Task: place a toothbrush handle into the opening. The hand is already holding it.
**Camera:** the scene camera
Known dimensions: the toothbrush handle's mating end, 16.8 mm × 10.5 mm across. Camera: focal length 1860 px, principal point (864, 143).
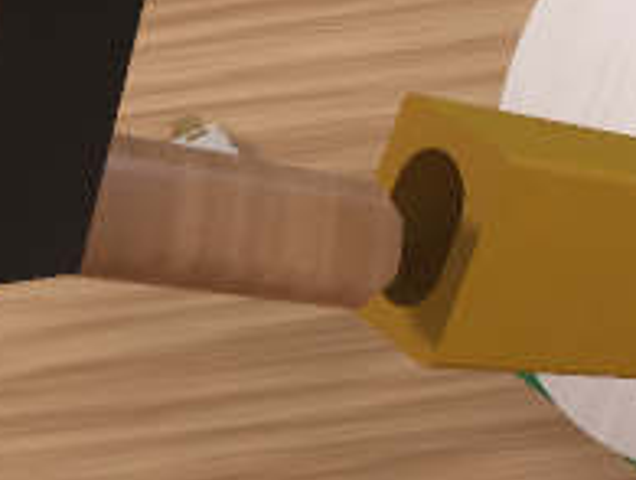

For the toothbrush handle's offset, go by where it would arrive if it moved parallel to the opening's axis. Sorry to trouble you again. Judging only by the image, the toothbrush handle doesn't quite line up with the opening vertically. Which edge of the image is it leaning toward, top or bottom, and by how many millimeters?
Bottom, 3 mm
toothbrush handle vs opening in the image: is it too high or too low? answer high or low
low
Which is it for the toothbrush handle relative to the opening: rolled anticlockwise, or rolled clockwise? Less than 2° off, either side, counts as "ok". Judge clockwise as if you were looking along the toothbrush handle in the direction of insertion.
anticlockwise
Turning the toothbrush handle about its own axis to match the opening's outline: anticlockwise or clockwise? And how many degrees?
clockwise, 24.7°
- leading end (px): (386, 248)
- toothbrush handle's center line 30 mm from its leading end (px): (172, 215)
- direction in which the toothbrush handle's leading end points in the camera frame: [0.64, 0.17, 0.75]
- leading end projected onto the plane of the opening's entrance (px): (408, 250)
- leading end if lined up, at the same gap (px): (396, 224)
